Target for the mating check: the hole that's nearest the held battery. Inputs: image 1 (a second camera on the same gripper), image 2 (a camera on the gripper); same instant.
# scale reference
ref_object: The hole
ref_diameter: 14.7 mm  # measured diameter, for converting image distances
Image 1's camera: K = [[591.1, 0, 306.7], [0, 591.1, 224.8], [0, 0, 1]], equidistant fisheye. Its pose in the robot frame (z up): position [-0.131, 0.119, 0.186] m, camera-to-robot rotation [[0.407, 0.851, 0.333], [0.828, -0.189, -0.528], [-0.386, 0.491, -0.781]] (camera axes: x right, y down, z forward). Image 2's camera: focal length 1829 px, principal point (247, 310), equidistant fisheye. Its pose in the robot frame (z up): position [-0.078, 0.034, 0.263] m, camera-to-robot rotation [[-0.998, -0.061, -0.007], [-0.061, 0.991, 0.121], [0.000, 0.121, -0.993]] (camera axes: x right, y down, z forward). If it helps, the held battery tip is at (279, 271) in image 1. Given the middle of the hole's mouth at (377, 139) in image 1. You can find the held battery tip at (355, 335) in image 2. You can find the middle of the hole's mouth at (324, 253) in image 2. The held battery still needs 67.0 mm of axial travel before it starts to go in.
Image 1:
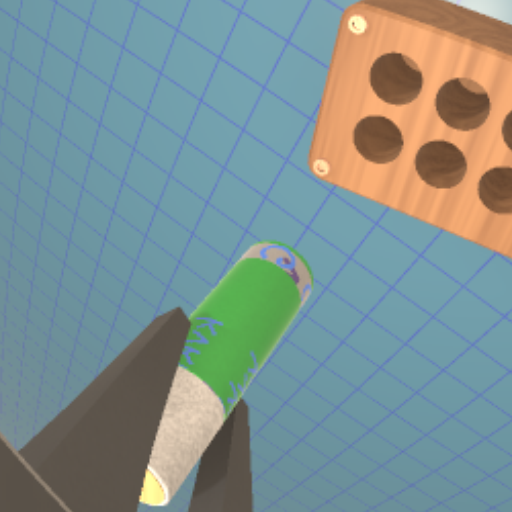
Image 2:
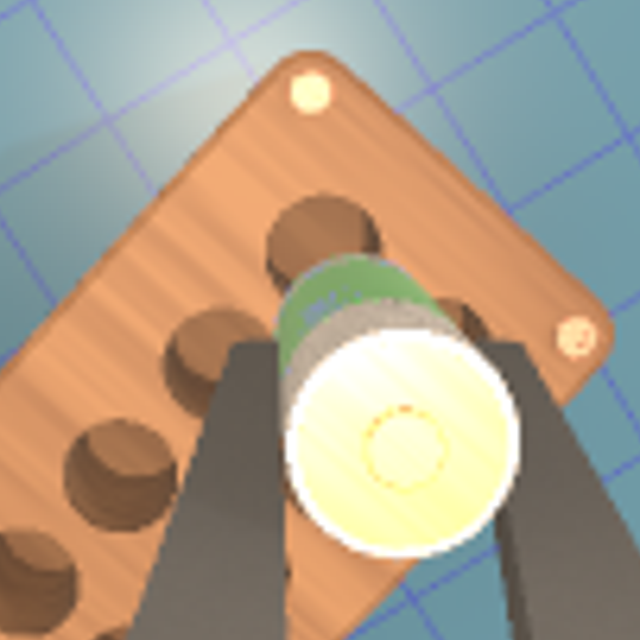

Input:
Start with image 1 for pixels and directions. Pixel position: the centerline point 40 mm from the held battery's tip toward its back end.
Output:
(162, 423)
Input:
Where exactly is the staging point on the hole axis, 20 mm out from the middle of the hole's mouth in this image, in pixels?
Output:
(354, 169)
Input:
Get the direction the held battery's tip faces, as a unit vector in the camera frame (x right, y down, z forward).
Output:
[0.39, -0.49, 0.78]
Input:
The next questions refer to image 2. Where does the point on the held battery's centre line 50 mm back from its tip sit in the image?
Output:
(403, 446)
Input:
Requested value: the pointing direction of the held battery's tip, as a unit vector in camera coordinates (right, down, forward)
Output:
[0.00, -0.12, 0.99]
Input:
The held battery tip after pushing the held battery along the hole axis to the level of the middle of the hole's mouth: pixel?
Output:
(323, 262)
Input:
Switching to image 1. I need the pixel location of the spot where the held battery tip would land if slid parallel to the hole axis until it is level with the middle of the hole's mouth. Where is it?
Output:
(381, 138)
